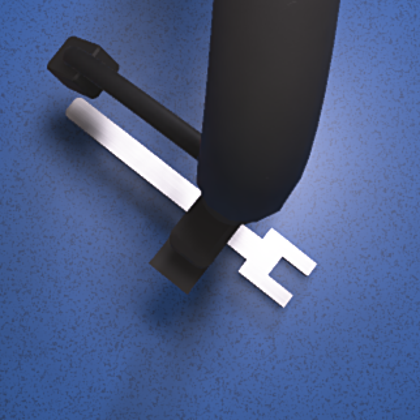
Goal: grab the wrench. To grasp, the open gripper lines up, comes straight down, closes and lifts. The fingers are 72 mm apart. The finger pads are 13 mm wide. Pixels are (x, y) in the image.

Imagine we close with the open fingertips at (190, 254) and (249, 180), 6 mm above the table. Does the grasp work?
Yes.
